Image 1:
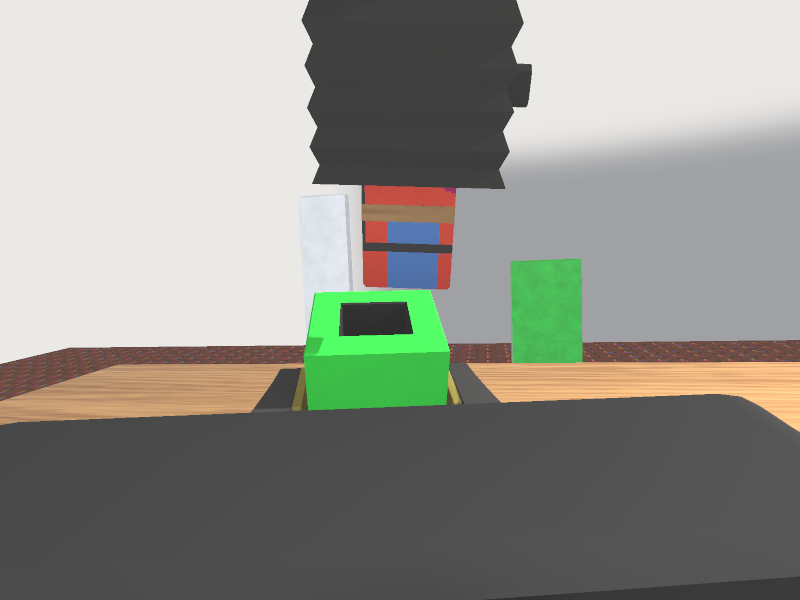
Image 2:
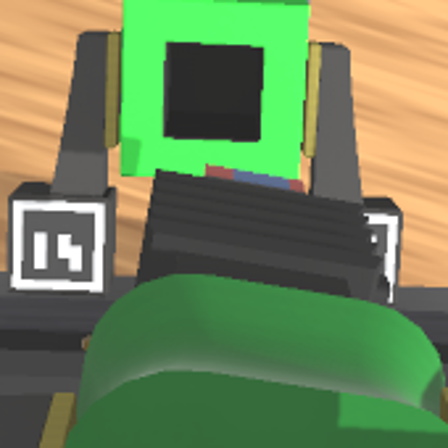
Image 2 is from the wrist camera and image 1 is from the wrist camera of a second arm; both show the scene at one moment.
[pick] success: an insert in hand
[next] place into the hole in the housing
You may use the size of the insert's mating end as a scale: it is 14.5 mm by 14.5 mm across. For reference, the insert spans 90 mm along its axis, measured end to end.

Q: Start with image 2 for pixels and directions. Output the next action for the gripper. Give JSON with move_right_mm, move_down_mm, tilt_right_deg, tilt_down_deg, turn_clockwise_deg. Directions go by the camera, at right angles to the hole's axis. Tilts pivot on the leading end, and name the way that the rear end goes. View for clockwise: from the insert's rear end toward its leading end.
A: {"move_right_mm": -4.6, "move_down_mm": -15.1, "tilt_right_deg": 0, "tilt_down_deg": 0, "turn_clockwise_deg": -8}
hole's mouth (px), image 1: (375, 317)
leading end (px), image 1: (407, 272)
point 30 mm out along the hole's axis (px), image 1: (373, 181)
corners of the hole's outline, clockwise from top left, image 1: (342, 303), (405, 302), (411, 333), (340, 335)
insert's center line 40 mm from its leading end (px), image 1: (413, 17)
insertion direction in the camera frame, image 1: [-0.01, 0.90, 0.44]
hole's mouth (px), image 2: (213, 92)
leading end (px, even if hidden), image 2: (245, 216)
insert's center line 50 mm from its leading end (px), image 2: (252, 354)
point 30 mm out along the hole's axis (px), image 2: (211, 140)
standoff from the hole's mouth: 17 mm
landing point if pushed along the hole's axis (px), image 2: (243, 184)
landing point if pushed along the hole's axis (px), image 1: (406, 352)
